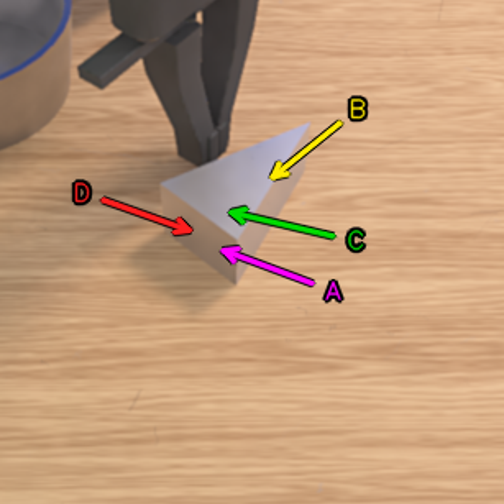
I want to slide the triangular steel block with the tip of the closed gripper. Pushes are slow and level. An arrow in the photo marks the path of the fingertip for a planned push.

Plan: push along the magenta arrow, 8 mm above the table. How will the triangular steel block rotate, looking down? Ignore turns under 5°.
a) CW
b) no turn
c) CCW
a
